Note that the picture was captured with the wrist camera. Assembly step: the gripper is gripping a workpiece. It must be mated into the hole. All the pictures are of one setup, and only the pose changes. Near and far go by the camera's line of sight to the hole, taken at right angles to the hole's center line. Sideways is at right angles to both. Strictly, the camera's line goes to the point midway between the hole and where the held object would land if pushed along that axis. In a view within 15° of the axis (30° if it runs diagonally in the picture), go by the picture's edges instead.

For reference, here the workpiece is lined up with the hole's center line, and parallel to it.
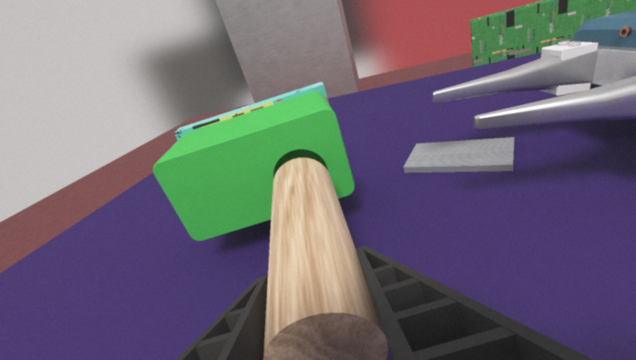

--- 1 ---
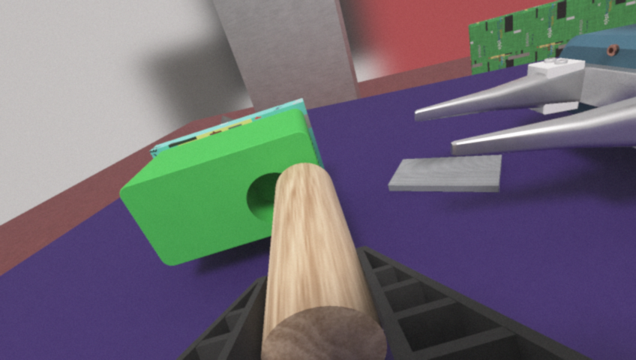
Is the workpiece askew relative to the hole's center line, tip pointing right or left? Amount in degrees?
1° right
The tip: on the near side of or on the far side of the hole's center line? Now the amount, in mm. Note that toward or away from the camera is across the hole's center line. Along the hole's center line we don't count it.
5 mm to the near side
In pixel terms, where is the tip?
(304, 190)
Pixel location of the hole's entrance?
(275, 199)
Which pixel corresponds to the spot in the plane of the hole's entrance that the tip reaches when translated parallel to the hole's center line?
(304, 188)
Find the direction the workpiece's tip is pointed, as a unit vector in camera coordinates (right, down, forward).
[-0.08, -0.38, 0.92]

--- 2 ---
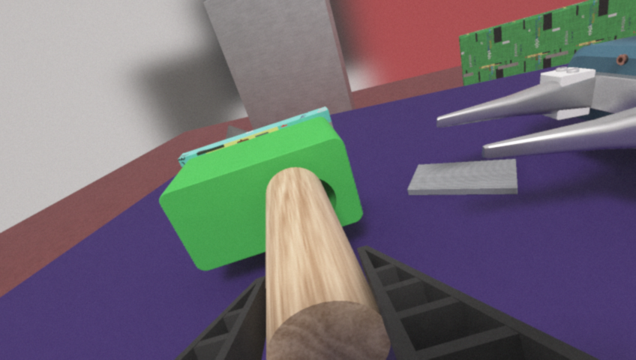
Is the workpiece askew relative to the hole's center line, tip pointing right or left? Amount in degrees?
2° left
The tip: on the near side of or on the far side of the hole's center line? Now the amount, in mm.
8 mm to the near side
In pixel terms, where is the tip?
(295, 194)
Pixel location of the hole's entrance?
(309, 203)
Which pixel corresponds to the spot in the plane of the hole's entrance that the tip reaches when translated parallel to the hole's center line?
(294, 191)
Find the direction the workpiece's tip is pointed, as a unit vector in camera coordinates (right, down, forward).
[-0.15, -0.35, 0.93]

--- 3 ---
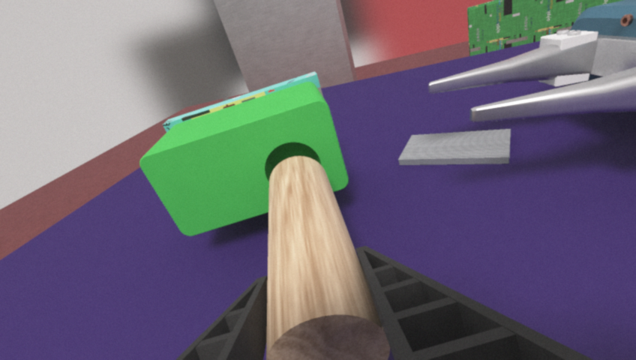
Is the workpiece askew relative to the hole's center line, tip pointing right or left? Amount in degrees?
1° left
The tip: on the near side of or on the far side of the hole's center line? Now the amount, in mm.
3 mm to the far side
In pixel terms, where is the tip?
(298, 183)
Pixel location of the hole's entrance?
(293, 168)
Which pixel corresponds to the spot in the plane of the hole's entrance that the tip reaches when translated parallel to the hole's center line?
(297, 174)
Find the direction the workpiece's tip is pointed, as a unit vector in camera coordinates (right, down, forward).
[-0.12, -0.44, 0.89]

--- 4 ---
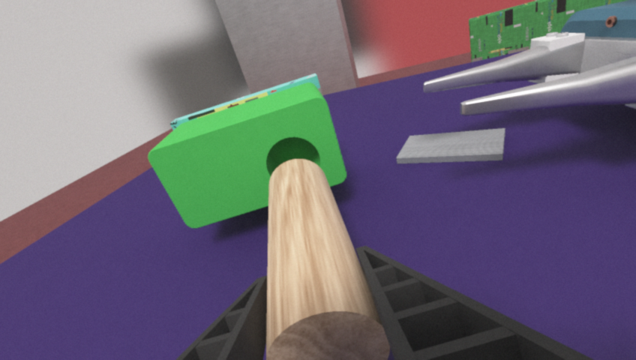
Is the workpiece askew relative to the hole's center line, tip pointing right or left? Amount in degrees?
2° left
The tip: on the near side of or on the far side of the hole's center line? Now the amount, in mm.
5 mm to the far side
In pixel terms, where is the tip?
(298, 186)
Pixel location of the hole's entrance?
(293, 163)
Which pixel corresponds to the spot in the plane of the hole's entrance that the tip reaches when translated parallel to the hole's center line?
(296, 171)
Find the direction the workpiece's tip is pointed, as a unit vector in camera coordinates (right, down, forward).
[-0.13, -0.42, 0.90]

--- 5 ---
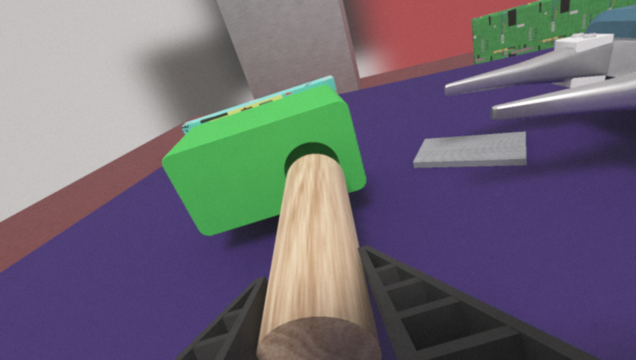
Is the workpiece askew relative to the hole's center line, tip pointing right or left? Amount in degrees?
5° right
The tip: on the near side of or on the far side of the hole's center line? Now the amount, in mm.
2 mm to the far side
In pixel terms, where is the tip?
(315, 181)
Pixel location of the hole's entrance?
(312, 168)
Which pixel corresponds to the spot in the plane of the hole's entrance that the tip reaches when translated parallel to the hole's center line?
(313, 172)
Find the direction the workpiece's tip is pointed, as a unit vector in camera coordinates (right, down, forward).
[-0.01, -0.45, 0.89]

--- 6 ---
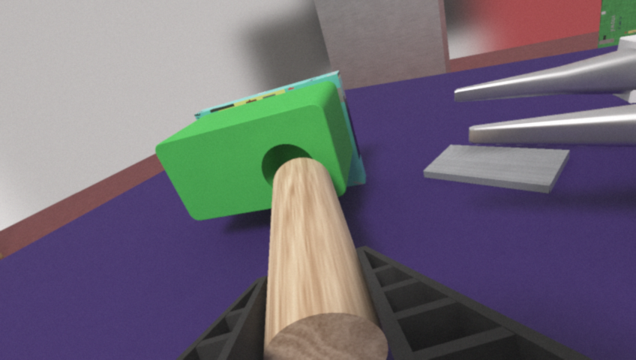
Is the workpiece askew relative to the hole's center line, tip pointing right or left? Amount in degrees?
12° left
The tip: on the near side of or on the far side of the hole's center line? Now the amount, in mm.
0 mm
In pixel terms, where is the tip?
(302, 185)
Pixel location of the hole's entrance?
(288, 170)
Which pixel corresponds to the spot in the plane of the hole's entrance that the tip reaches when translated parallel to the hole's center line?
(305, 178)
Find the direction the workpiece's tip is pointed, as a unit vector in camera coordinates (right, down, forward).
[-0.10, -0.42, 0.90]

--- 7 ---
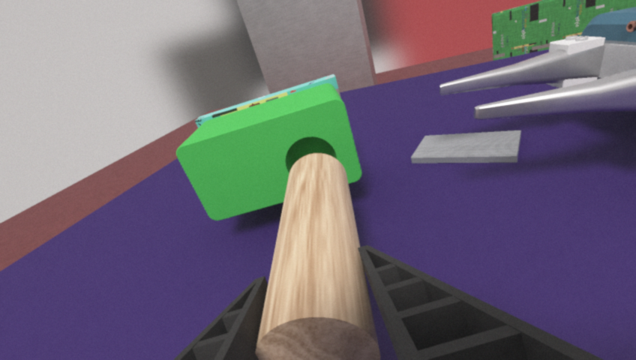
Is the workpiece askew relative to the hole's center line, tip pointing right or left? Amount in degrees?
3° right
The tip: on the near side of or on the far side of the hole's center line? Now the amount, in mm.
0 mm
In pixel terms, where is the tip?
(317, 180)
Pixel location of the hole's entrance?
(311, 161)
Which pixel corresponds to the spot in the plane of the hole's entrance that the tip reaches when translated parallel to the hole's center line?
(315, 160)
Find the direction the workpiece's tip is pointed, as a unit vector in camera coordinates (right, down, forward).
[0.01, -0.45, 0.89]
